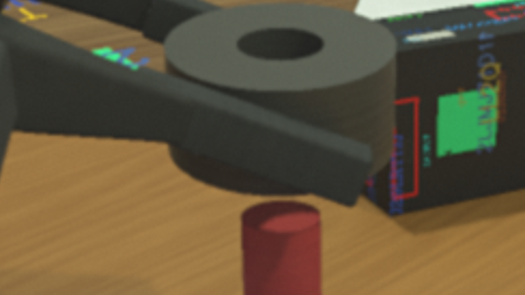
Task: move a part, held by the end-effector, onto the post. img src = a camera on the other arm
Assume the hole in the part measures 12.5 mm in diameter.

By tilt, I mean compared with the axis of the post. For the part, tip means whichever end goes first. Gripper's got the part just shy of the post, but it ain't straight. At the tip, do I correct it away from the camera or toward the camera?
Toward

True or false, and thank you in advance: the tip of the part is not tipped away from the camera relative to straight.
False

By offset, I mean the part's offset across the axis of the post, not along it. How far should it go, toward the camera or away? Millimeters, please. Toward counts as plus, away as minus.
+3 mm
